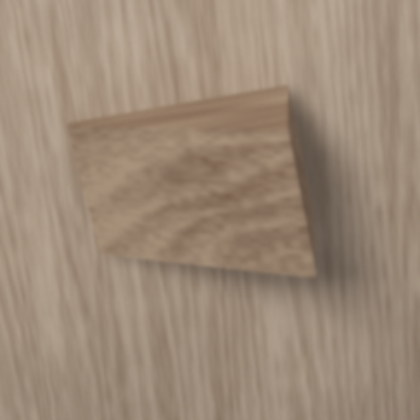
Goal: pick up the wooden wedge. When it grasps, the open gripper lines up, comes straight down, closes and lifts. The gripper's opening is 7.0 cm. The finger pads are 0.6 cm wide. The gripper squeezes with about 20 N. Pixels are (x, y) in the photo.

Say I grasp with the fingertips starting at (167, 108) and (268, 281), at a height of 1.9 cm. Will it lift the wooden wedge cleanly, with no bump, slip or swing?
Yes
